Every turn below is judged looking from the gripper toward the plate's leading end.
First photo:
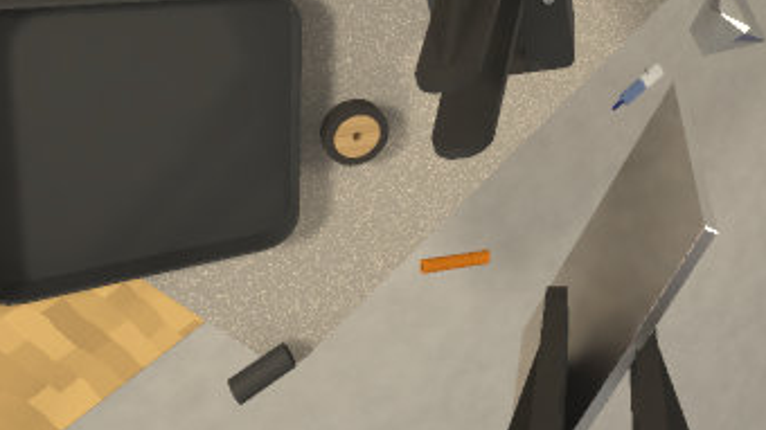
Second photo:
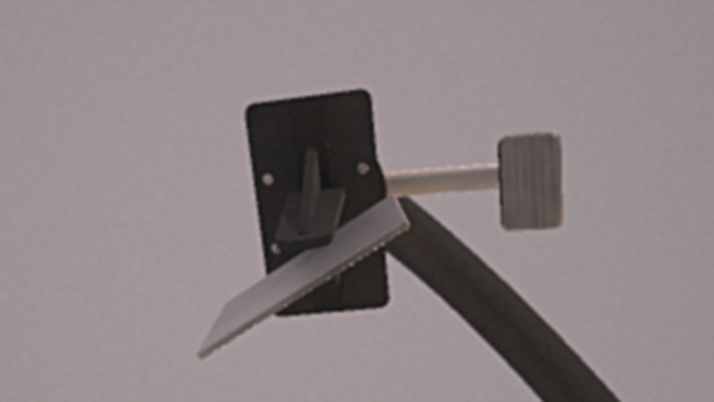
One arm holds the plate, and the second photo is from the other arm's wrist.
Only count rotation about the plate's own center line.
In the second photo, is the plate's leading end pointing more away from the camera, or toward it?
Toward
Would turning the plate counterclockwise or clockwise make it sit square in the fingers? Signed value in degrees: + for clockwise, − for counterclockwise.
-28
